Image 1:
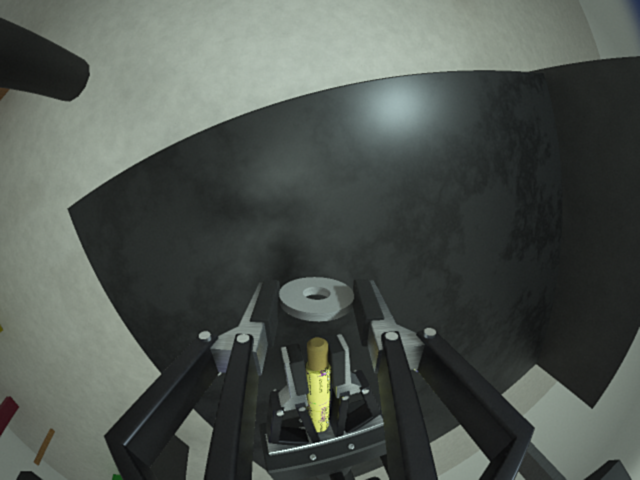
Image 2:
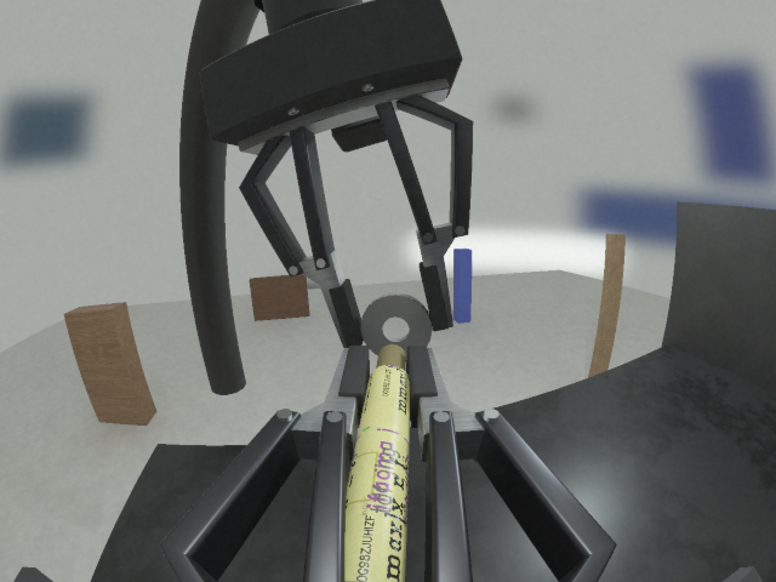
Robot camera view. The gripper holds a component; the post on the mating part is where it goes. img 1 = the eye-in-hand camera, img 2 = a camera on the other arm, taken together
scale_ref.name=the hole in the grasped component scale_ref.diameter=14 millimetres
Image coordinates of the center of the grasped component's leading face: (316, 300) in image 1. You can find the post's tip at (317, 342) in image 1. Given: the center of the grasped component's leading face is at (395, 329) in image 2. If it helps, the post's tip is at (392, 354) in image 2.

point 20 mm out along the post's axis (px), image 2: (394, 334)
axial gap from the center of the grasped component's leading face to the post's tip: 28.1 mm
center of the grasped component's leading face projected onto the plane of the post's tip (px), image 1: (317, 340)
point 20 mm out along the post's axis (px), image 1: (316, 314)
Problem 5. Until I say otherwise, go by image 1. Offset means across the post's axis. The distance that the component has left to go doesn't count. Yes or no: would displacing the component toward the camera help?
Yes
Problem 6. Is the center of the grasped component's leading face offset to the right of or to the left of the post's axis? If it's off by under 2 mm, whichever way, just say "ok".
ok
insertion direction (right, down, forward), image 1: [0.01, 0.93, 0.36]
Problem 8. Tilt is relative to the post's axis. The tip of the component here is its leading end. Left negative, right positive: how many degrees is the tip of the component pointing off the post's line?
-2°
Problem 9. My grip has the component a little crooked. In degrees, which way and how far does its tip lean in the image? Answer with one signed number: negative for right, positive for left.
2°
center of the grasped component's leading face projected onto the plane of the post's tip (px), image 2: (393, 357)
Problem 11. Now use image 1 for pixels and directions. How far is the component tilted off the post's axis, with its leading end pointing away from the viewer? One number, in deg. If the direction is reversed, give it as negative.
-4
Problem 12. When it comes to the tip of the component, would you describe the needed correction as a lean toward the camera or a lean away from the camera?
Away
